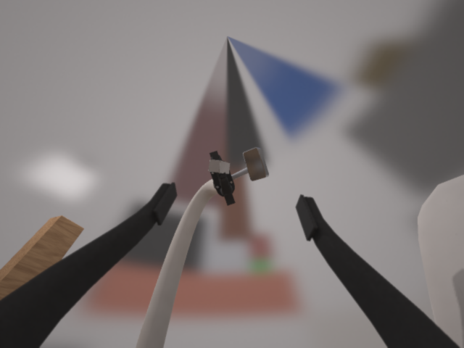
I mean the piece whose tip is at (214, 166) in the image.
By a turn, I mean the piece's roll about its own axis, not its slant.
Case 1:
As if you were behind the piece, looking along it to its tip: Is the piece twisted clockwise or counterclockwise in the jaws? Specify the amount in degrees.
28° counterclockwise
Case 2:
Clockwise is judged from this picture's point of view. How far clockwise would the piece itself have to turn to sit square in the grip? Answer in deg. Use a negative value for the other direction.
-28
